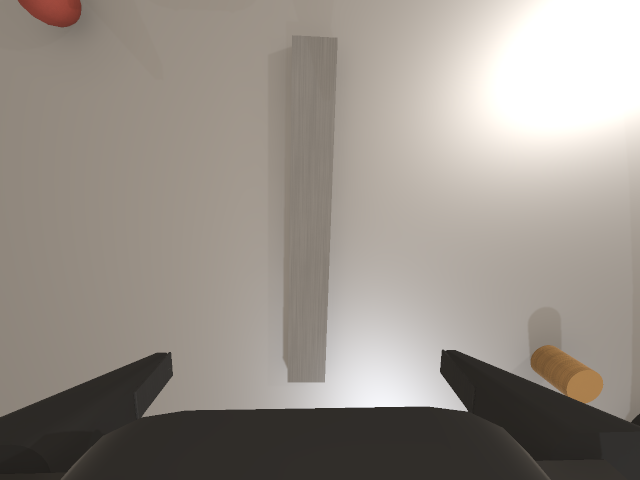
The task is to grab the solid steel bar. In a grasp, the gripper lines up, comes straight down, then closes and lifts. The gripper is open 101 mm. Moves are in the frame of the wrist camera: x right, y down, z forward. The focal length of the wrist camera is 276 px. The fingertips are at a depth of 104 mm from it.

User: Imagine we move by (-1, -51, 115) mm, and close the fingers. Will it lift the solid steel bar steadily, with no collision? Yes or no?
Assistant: Yes

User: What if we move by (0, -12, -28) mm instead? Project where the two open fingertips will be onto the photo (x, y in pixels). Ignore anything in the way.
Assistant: (116, 365) and (484, 361)

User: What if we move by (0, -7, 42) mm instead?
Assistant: (216, 314) and (407, 313)
